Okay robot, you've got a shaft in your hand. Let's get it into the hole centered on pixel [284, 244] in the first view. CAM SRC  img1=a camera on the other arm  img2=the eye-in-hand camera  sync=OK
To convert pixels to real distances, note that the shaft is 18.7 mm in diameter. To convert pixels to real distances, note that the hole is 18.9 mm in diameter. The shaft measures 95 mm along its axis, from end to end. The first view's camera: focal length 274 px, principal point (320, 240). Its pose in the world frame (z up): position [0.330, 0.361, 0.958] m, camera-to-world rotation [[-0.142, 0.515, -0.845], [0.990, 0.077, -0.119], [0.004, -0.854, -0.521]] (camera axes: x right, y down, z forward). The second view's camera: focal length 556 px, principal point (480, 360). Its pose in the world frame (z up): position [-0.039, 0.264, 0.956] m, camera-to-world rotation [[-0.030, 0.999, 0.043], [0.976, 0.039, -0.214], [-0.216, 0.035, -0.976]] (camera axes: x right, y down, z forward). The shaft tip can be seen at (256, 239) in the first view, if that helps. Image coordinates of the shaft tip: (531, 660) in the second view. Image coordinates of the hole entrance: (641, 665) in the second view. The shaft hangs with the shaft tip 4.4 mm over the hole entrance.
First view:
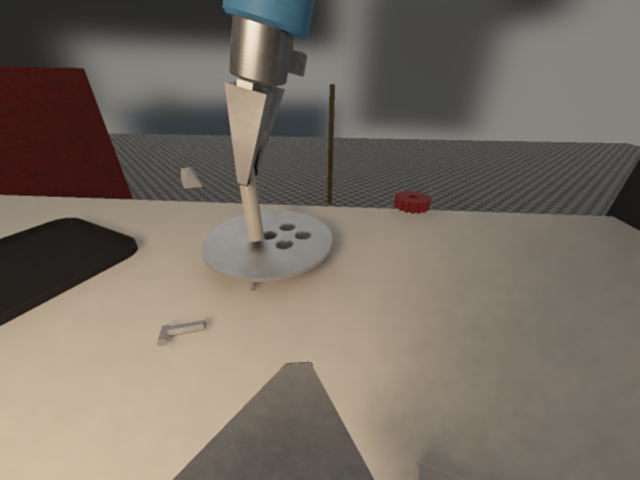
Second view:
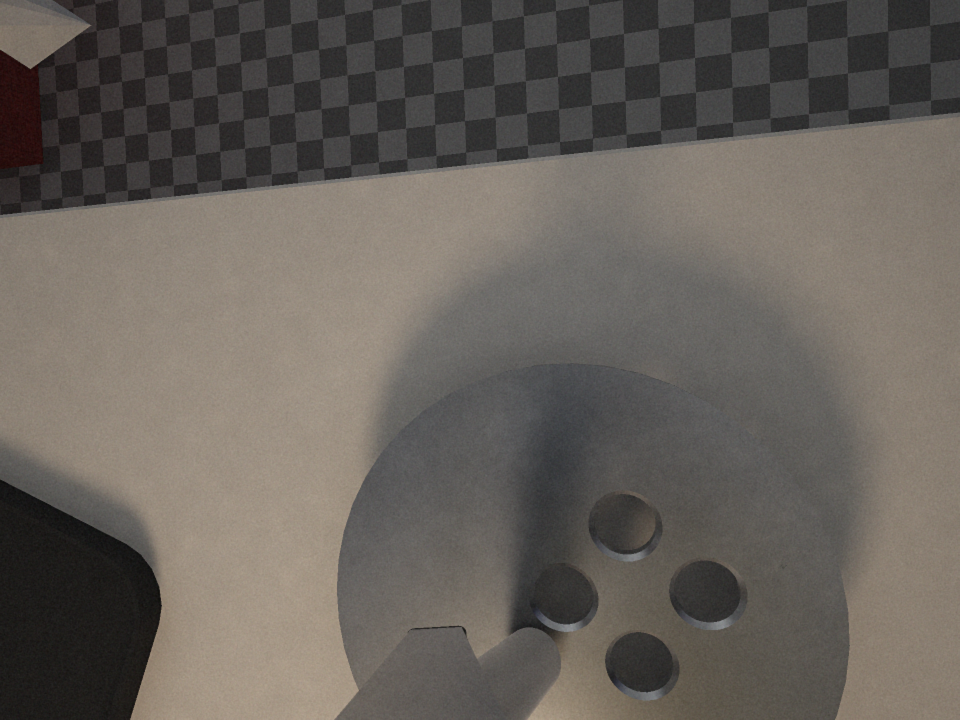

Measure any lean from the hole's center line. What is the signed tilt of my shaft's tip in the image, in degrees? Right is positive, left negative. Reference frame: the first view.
2°

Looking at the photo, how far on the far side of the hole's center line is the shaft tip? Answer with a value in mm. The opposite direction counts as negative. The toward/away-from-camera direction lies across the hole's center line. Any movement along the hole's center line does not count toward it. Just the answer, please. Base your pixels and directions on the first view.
10.3

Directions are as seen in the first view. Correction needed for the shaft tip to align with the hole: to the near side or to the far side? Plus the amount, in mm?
near side, 10.3 mm

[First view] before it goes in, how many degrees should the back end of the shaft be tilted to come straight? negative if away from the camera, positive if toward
+18°

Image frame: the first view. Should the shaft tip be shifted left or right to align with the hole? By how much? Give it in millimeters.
right, 31.8 mm

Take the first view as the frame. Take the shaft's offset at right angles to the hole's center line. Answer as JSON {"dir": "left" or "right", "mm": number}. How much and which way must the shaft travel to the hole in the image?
{"dir": "right", "mm": 31.8}
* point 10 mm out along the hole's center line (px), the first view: (283, 237)
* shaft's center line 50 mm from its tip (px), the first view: (250, 197)
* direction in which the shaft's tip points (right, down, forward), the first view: [0.10, 0.97, 0.24]
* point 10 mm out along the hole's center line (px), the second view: (644, 684)
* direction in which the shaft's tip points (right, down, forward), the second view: [0.33, 0.25, 0.91]
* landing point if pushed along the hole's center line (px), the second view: (533, 652)
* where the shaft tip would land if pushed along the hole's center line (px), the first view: (257, 242)

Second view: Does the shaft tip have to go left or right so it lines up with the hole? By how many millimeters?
right, 33.4 mm

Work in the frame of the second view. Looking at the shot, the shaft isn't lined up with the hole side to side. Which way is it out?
Left
